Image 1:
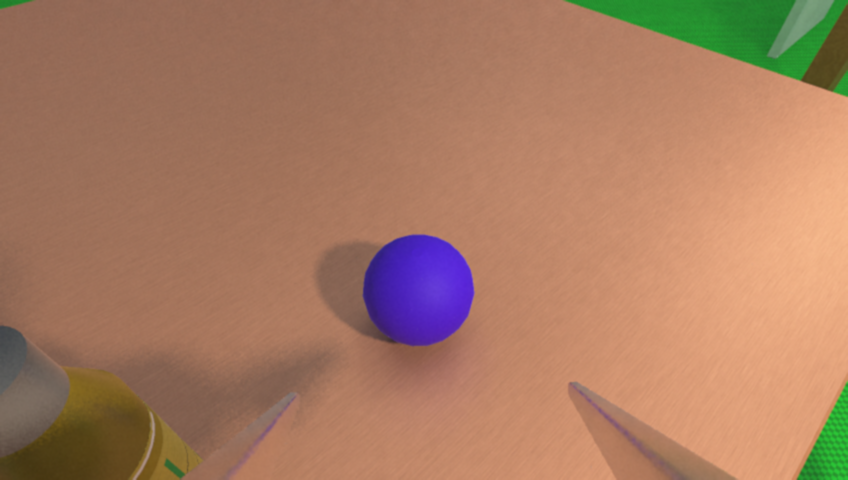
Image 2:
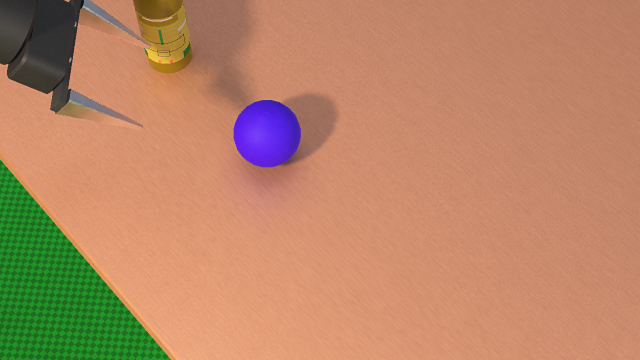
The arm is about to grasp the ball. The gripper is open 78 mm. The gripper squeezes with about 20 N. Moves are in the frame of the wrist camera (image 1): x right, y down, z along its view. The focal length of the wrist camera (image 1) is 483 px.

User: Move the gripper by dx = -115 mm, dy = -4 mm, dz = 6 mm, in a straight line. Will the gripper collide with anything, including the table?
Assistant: Yes
